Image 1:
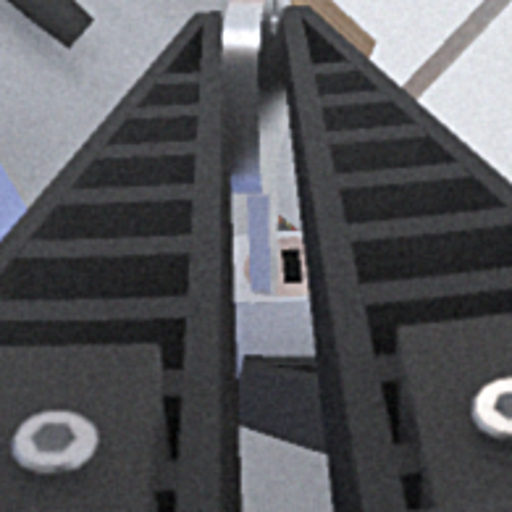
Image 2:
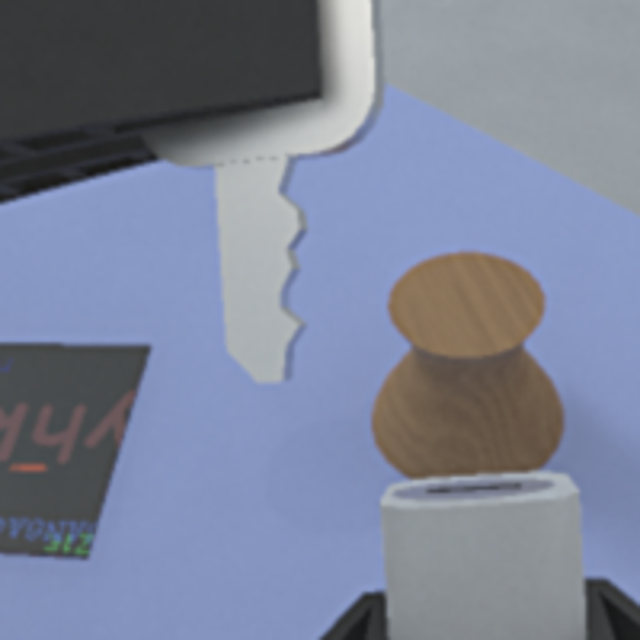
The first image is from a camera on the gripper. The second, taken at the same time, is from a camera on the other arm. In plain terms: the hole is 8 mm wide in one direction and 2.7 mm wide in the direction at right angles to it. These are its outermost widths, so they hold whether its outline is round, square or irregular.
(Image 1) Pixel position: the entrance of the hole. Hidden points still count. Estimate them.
(292, 265)
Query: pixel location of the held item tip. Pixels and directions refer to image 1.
(266, 288)
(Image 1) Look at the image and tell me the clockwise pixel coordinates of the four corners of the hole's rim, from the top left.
(280, 249), (299, 248), (303, 283), (283, 284)
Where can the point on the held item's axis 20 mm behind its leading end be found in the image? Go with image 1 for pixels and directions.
(262, 152)
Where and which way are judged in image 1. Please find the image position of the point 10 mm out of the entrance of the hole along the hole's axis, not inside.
(289, 209)
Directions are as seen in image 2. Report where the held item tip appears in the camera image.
(274, 381)
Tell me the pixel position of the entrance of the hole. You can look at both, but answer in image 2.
(473, 489)
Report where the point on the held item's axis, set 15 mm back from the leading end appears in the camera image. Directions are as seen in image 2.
(263, 208)
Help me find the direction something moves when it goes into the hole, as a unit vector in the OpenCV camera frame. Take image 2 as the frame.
[0.06, 0.99, 0.09]
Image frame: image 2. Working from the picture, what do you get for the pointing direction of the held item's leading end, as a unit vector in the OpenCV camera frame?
[0.06, 0.99, 0.11]
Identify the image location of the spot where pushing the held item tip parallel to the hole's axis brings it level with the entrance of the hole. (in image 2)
(283, 495)
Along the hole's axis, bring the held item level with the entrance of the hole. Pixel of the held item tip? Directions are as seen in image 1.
(269, 347)
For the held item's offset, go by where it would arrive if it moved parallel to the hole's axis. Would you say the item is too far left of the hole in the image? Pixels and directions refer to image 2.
Yes
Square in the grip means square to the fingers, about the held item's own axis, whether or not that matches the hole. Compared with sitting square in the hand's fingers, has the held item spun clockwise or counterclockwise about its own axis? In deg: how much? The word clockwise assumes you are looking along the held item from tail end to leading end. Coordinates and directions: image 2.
11.5° clockwise
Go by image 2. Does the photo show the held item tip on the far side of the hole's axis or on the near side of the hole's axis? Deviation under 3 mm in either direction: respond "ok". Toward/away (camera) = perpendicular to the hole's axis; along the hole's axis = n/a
far side
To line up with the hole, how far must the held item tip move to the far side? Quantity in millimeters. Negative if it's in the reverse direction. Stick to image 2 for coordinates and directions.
-5.1
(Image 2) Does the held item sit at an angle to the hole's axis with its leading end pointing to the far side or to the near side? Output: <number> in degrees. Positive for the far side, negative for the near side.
1.4
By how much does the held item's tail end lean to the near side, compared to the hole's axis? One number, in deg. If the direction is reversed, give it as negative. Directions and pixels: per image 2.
1.4
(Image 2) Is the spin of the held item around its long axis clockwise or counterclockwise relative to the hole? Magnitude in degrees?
11.5° clockwise
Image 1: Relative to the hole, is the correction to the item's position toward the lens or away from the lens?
Away from the lens
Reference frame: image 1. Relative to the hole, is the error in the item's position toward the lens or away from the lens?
Toward the lens
